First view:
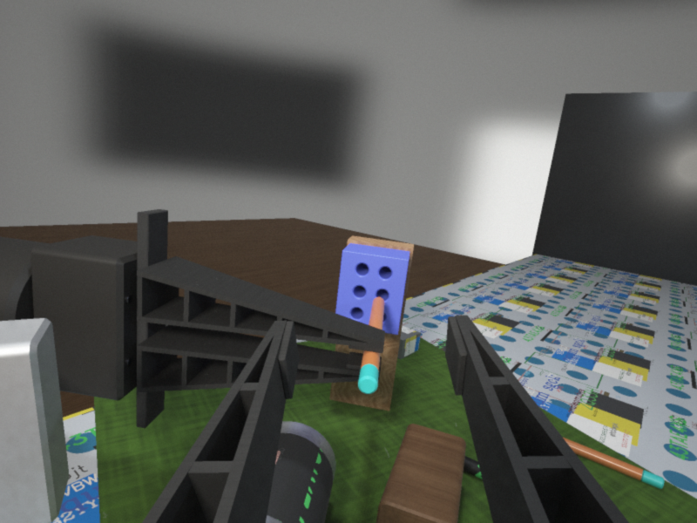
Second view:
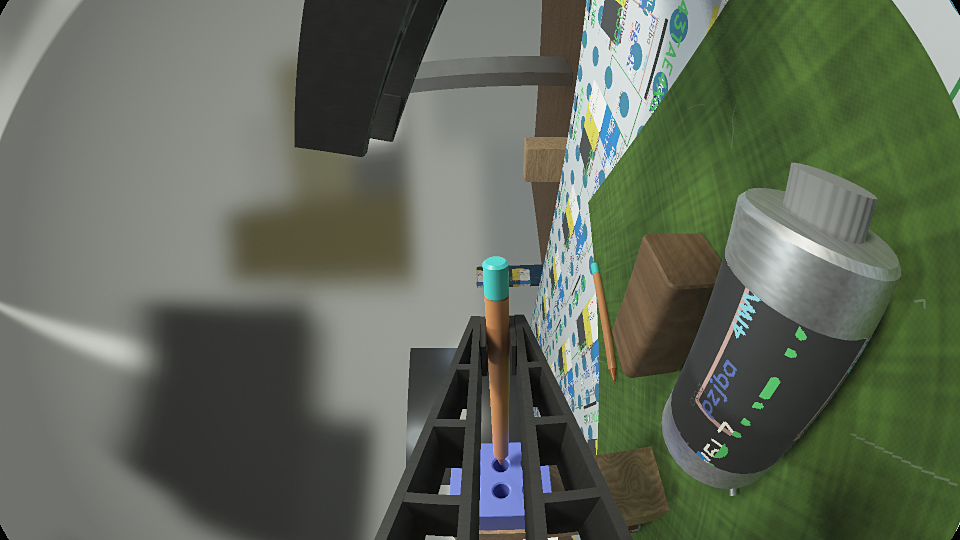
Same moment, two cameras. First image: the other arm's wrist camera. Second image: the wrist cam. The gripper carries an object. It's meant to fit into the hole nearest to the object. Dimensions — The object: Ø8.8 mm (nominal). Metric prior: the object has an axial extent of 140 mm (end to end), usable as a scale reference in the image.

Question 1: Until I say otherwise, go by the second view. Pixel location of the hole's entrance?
(501, 464)
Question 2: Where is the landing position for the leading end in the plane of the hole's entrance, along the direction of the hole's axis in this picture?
(501, 467)
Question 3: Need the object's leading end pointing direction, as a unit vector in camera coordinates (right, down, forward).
[0.06, 0.87, 0.49]
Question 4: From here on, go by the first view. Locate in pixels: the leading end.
(379, 296)
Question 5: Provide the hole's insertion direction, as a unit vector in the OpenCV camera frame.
[0.16, -0.19, 0.97]
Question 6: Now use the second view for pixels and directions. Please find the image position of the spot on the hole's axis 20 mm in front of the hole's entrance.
(500, 451)
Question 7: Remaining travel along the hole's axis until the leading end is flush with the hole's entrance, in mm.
4.3 mm
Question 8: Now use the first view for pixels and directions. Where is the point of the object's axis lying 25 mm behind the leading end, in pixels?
(378, 306)
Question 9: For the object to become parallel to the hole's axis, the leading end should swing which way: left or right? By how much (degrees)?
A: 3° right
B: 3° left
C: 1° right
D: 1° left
A
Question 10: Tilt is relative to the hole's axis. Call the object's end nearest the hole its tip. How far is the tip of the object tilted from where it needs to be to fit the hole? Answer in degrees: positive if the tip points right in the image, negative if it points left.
-3°
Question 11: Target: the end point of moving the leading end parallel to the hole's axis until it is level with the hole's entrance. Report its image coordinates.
(379, 295)
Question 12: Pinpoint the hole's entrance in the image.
(382, 295)
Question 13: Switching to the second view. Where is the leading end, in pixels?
(501, 464)
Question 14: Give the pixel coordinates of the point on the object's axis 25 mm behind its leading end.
(500, 444)
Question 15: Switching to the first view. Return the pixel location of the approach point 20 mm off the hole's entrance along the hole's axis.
(379, 303)
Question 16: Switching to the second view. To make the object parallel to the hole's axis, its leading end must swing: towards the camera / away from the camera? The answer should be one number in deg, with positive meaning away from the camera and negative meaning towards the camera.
3
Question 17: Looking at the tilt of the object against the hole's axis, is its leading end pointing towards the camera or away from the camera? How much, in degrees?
3° towards
